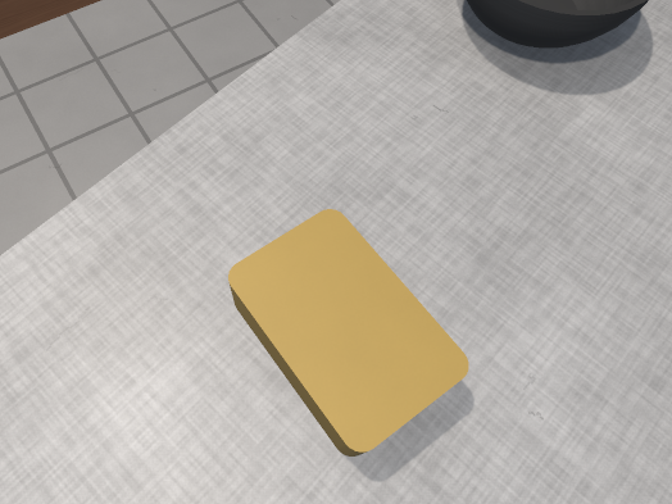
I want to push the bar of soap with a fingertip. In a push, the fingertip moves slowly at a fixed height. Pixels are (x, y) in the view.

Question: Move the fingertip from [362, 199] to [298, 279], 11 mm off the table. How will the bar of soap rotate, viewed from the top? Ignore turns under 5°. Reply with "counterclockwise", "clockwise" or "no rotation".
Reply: counterclockwise
